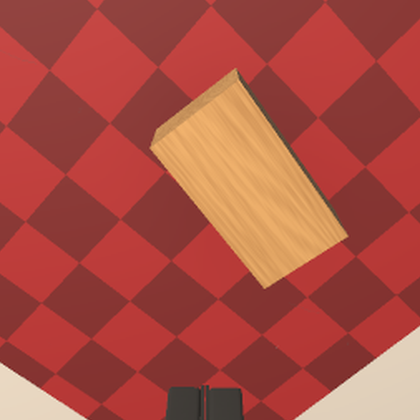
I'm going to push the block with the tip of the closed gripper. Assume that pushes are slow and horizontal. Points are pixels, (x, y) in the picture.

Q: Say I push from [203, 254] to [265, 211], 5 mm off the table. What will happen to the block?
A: It slides, and turns counterclockwise by about 35° (seen from above).
